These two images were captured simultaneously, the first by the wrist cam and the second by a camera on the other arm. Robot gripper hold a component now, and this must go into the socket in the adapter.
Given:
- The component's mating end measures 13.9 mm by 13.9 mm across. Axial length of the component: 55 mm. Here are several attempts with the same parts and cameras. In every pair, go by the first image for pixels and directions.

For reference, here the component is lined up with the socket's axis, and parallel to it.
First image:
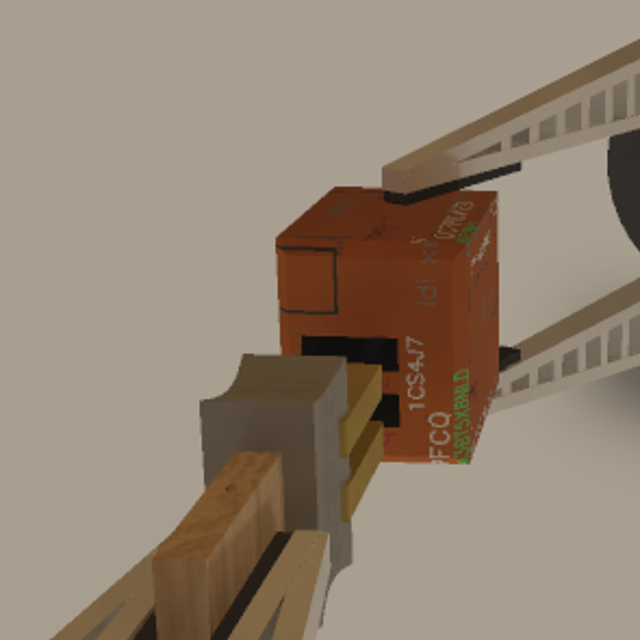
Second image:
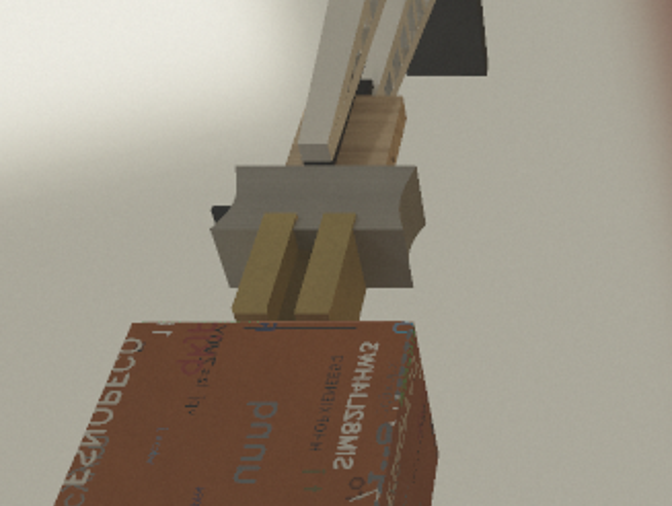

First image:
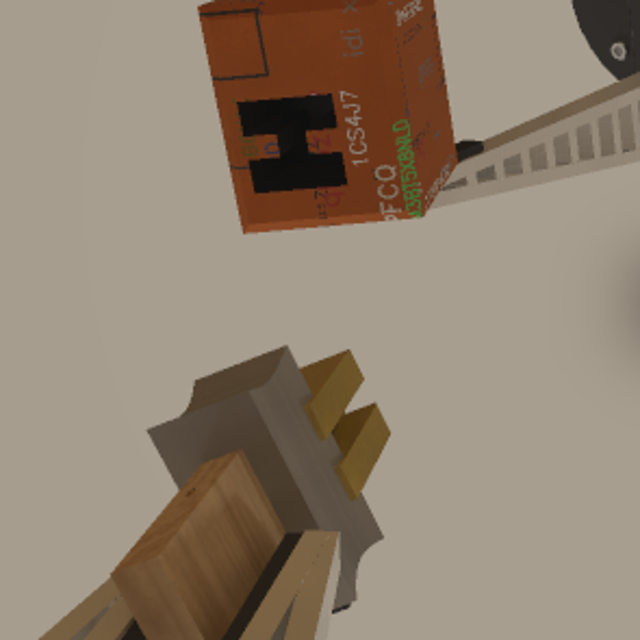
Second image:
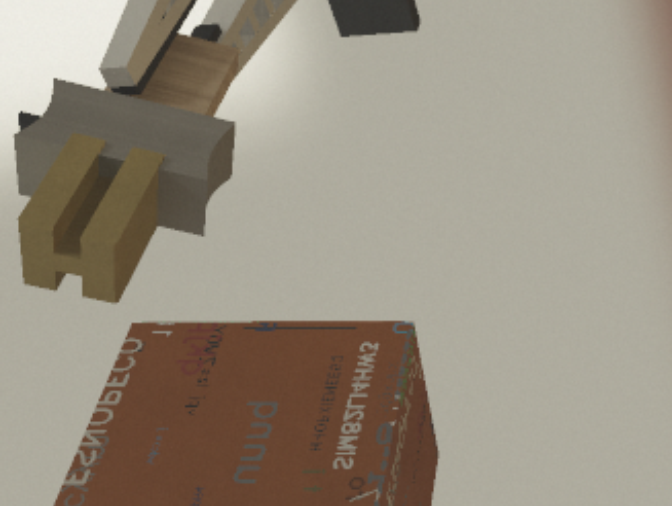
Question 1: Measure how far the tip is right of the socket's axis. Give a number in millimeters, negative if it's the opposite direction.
+8
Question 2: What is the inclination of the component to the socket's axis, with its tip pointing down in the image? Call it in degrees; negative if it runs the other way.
+2.6
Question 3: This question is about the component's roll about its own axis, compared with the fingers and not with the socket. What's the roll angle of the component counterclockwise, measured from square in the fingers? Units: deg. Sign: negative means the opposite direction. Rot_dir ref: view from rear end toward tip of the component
+23.5
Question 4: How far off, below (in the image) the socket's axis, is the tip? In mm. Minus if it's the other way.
+33
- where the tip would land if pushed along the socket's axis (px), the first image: (361, 349)

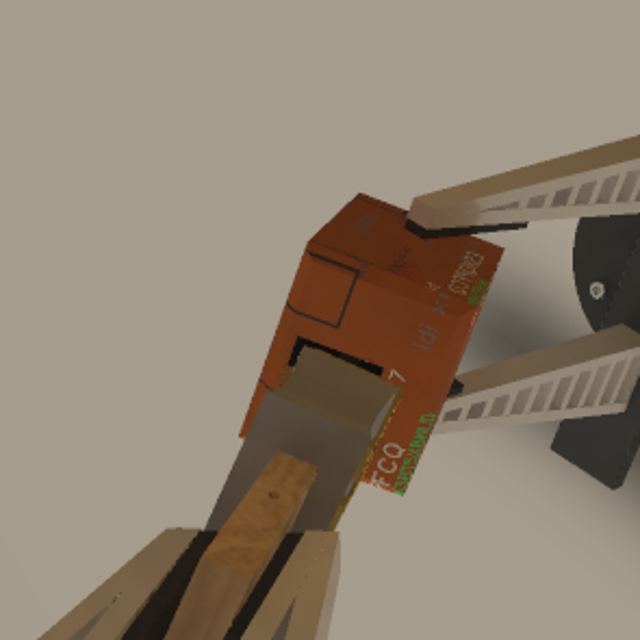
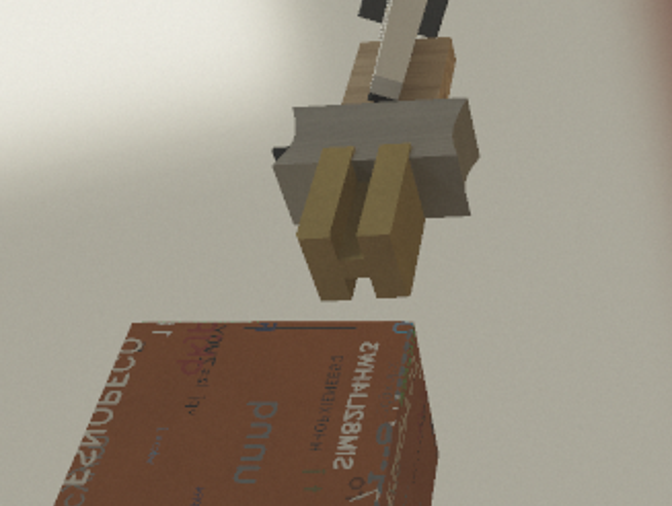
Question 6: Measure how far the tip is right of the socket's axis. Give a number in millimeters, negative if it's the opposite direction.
+8
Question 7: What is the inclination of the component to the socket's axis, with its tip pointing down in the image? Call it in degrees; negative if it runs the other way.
0.0
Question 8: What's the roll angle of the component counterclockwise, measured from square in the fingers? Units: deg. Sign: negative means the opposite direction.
-24.7
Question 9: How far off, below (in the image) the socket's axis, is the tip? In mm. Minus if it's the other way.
-6
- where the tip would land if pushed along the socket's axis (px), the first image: (374, 357)

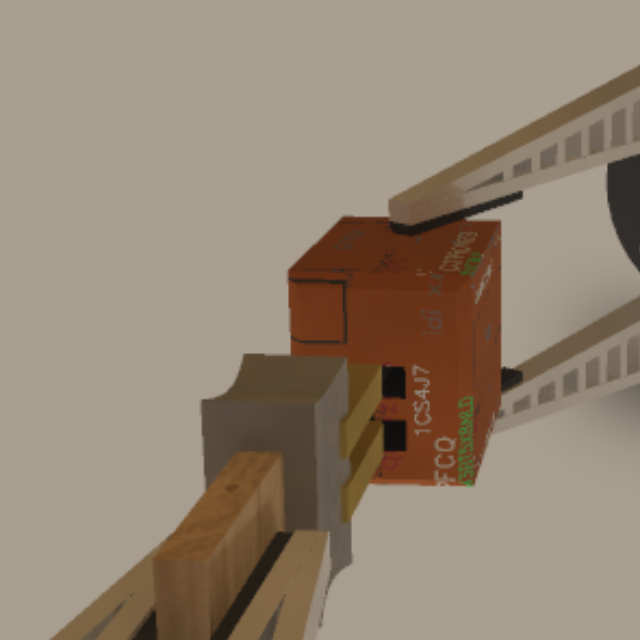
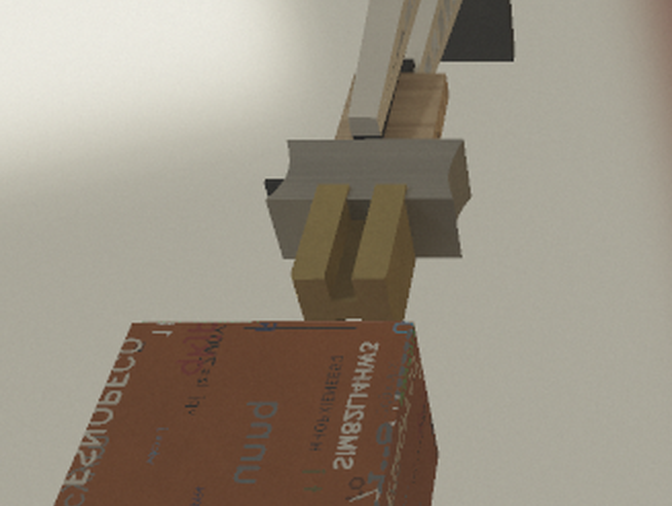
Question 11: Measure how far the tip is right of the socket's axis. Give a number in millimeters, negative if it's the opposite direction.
+1
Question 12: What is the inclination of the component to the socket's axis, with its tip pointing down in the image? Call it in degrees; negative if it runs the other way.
0.0
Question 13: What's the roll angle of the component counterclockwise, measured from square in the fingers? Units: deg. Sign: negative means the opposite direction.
-0.5
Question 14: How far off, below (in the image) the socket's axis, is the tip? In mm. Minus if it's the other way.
-7
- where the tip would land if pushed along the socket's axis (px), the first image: (361, 366)
